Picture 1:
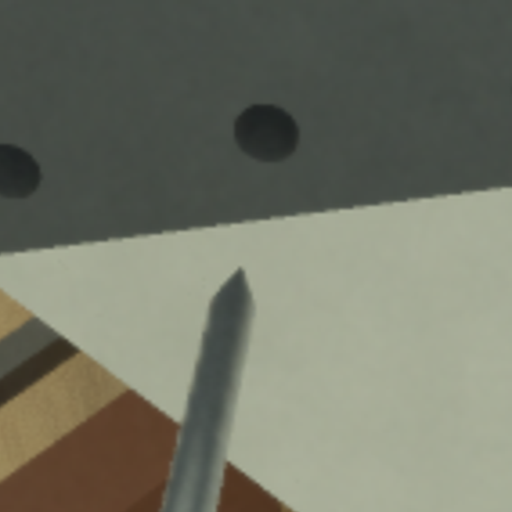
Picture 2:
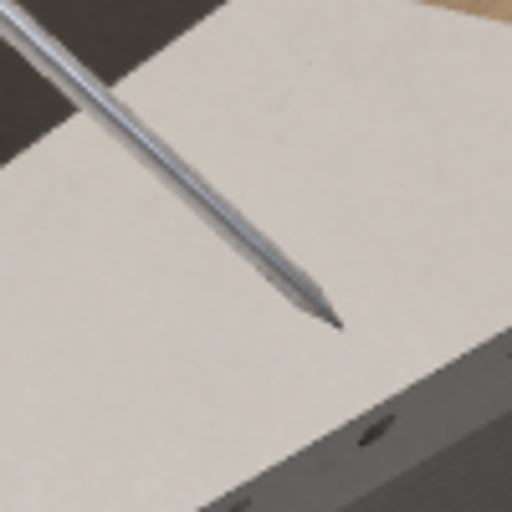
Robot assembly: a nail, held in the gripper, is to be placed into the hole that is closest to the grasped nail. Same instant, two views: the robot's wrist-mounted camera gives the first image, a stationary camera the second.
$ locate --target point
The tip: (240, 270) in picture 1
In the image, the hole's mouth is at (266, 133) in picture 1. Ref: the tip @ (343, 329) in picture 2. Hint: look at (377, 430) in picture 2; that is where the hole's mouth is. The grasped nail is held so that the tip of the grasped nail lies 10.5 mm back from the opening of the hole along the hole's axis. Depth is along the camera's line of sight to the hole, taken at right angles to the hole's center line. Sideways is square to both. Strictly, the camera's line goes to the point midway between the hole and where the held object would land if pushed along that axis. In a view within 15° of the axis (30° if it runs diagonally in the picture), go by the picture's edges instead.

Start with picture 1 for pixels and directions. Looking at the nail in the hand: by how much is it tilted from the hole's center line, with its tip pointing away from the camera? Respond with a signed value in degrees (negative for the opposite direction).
4
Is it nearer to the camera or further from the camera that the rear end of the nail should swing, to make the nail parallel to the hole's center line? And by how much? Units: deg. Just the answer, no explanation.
4° further
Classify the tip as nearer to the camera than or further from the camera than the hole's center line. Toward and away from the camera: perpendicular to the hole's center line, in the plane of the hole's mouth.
further
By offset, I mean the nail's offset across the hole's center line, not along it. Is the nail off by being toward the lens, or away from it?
Away from the lens, 5.9 mm.
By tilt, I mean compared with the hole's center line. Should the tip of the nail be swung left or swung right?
It should be swung right.
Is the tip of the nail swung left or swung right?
It's swung left.
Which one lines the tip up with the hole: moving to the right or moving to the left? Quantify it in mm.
1.9 mm left
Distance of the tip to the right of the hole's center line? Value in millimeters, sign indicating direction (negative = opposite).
1.9
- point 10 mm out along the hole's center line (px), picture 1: (240, 200)
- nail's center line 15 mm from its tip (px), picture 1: (216, 380)
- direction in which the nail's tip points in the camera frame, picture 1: [0.14, -0.62, 0.77]
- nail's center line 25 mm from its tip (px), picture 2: (182, 180)
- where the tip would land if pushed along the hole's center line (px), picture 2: (403, 395)
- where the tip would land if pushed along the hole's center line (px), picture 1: (266, 198)
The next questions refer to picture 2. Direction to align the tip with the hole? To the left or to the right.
left
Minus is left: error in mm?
4.8 mm
